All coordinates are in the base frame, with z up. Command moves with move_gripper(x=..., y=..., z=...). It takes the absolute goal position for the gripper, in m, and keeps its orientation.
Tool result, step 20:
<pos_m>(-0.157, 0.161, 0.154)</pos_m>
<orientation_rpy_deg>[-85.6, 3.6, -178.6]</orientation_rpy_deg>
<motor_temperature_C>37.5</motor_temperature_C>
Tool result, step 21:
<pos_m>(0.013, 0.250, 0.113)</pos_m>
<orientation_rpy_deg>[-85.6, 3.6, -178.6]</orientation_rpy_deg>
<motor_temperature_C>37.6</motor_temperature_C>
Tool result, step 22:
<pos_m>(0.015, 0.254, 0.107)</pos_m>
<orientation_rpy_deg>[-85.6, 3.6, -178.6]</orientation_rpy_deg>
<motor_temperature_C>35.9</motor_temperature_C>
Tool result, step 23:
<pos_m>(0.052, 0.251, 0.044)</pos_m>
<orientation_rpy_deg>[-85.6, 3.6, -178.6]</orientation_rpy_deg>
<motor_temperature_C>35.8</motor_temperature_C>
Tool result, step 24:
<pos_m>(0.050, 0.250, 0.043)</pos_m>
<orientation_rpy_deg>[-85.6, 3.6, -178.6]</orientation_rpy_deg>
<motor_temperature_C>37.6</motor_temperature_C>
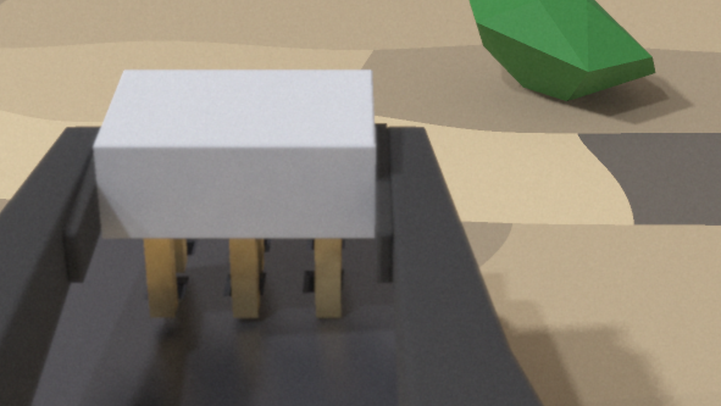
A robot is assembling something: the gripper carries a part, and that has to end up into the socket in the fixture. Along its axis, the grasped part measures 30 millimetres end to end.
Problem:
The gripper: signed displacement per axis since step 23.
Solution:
(-0.002, -0.001, -0.001)
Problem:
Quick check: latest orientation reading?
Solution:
[-85.6, 3.6, -178.6]
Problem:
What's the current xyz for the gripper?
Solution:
(0.050, 0.250, 0.043)
